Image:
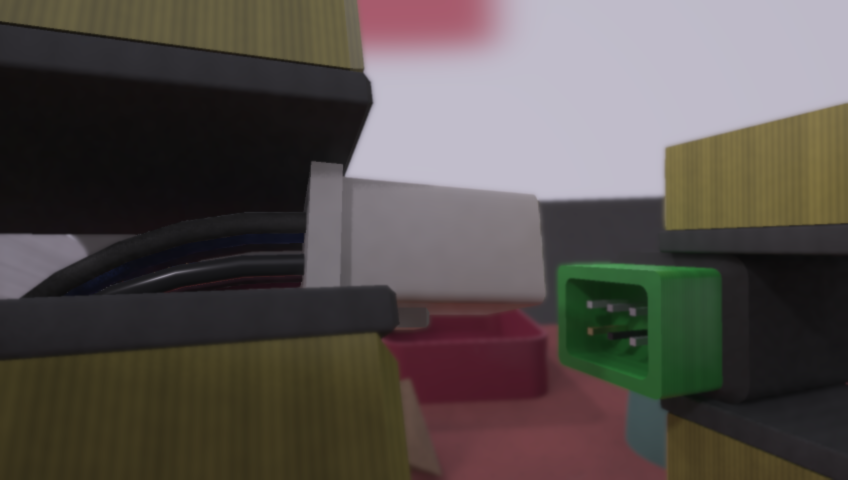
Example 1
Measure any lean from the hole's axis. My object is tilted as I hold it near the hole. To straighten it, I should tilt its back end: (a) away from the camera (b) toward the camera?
b
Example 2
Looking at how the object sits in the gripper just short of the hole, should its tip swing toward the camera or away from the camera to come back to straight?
Its tip should swing 4° away from the camera.
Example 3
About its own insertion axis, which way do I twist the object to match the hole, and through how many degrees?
Clockwise, through 13 degrees.
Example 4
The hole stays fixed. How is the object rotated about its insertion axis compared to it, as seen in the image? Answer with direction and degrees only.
counterclockwise 13 degrees
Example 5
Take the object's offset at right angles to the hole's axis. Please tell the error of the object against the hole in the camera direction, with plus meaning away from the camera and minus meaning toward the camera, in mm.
-5.2 mm
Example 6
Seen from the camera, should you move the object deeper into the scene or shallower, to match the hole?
Deeper
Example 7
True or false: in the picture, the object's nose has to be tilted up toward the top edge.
True
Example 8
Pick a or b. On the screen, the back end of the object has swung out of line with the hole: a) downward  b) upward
b
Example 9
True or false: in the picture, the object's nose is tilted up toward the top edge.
False
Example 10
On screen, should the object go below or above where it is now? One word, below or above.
below
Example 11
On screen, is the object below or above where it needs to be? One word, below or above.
above
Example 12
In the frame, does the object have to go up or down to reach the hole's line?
It has to go down in the frame.
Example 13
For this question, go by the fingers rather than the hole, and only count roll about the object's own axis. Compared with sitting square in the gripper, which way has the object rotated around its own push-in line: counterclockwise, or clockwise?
It has rotated clockwise, by 8 degrees.
